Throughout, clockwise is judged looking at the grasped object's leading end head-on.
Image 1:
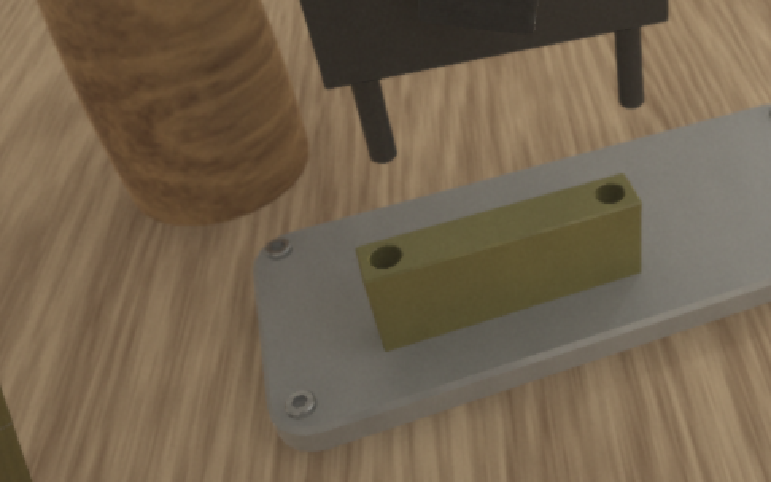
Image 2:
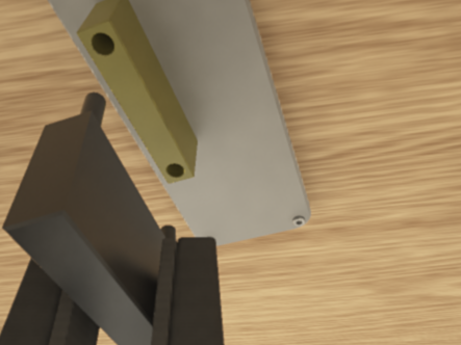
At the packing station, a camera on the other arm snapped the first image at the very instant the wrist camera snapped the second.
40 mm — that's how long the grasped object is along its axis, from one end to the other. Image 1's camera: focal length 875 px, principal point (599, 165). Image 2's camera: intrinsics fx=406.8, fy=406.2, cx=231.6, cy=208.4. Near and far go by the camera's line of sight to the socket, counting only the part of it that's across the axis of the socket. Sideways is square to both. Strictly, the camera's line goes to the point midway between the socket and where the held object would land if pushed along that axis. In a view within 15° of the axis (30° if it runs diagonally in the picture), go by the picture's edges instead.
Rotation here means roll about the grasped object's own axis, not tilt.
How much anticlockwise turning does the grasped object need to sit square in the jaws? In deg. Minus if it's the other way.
15.2
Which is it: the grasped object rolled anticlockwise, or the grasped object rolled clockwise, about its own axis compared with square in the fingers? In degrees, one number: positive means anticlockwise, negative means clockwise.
-15.2
